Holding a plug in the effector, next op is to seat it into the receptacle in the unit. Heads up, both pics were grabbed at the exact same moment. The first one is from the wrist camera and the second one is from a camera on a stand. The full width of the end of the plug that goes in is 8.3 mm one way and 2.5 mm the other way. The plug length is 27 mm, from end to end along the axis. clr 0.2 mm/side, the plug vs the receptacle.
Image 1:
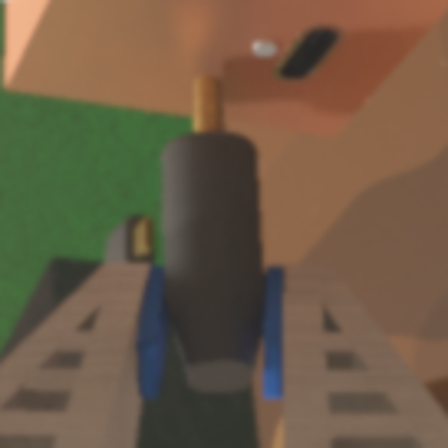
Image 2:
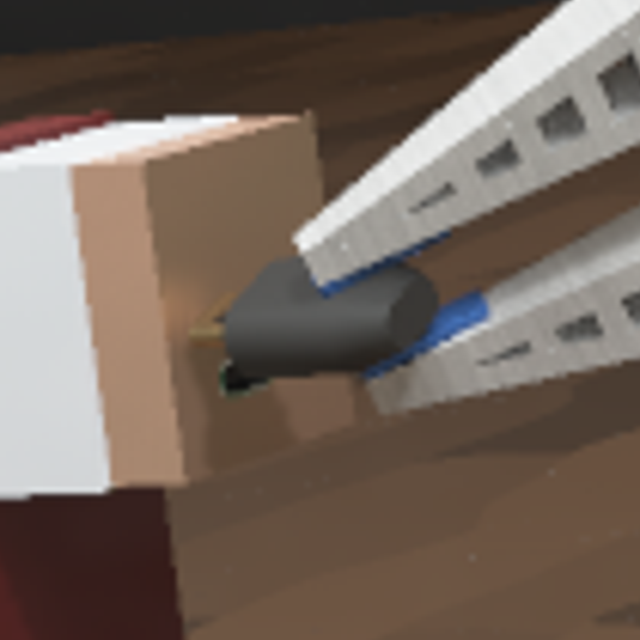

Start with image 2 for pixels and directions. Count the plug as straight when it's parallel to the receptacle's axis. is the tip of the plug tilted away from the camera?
yes
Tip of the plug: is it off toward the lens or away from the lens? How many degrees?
Away from the lens, 3°
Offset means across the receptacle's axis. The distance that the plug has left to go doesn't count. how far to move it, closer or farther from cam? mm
farther, 8.0 mm
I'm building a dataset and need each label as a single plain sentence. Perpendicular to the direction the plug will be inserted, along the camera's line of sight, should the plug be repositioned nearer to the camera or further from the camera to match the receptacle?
It should be repositioned further from the camera.
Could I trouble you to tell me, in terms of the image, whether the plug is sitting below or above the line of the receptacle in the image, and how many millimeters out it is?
Above, 5.8 mm
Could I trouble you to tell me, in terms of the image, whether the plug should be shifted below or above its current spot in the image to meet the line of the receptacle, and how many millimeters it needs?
Below, 5.8 mm
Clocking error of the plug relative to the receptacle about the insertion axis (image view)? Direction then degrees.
CCW 24 deg
